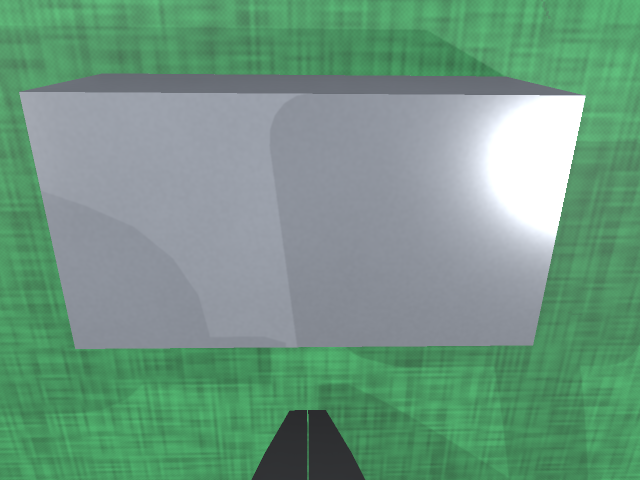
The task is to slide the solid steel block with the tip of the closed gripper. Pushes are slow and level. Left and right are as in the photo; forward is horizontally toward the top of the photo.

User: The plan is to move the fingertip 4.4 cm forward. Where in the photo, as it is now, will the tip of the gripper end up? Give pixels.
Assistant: (305, 221)

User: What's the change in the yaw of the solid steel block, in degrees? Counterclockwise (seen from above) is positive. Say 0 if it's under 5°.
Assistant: 0
